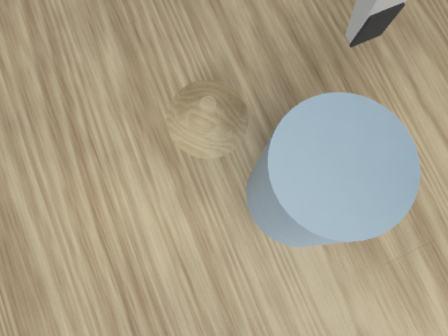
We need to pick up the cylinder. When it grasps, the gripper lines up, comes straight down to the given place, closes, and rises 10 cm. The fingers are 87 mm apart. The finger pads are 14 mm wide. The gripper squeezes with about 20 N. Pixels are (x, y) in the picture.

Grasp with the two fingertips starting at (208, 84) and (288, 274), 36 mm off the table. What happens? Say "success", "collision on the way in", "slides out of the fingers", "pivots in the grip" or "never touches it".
slides out of the fingers
